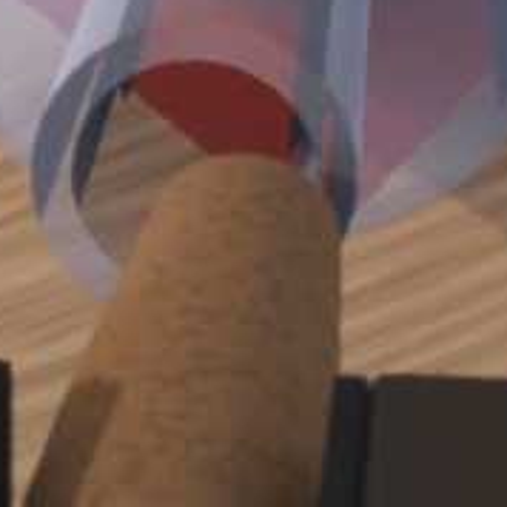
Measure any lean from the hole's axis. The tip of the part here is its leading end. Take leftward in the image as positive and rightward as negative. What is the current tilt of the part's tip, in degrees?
-2°
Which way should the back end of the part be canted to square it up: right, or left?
It should be canted right.
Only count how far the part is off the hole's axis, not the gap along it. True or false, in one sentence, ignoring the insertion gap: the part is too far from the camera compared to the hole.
True, it is too far from the camera.
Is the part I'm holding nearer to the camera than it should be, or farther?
It's farther than it should be.
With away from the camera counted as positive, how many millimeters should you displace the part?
-2.7 mm
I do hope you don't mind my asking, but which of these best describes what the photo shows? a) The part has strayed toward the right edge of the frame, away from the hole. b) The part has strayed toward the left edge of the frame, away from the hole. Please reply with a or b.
a
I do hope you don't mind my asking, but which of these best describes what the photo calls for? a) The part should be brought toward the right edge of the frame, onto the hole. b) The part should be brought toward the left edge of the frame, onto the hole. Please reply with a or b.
b
